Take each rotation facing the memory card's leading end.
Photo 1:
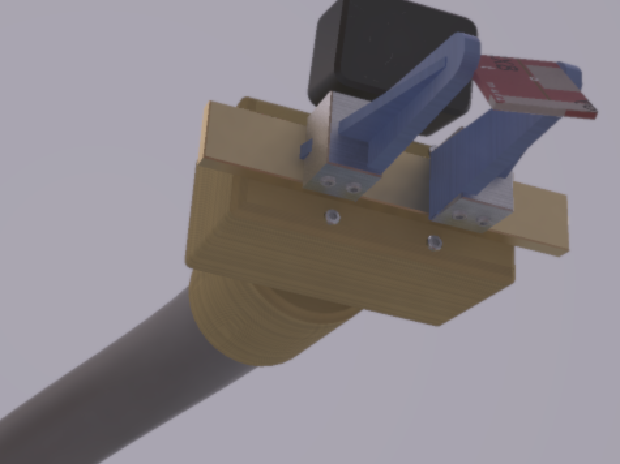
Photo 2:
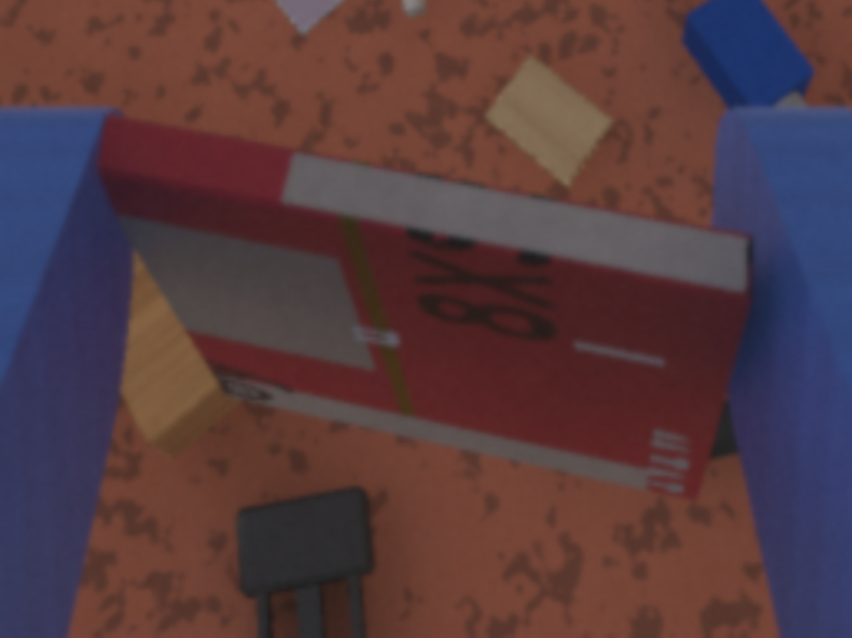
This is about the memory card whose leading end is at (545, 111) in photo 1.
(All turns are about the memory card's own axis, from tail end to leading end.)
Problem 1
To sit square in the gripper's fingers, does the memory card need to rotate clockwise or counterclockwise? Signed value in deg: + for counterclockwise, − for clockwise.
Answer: -11
